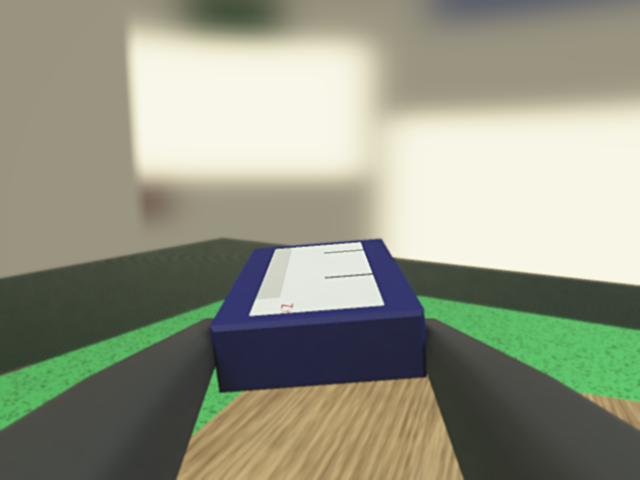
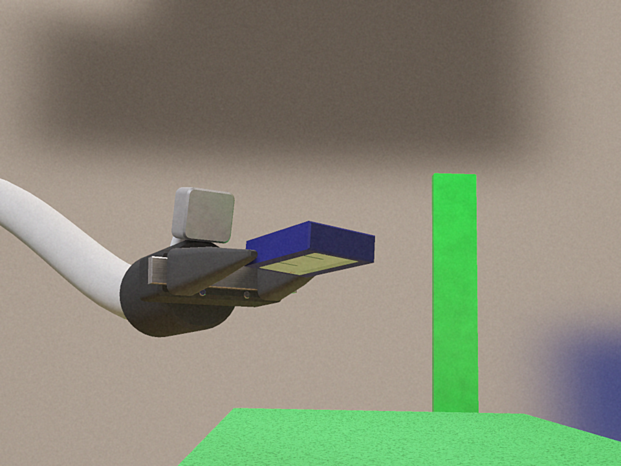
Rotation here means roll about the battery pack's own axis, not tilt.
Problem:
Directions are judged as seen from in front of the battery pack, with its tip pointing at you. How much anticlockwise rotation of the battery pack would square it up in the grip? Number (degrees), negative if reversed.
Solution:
5
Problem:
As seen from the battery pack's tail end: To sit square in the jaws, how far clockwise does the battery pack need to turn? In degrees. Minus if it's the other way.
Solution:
5
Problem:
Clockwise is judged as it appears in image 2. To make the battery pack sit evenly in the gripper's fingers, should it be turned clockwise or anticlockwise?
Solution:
anticlockwise
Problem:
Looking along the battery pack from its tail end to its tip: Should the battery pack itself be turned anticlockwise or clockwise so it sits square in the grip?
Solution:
clockwise
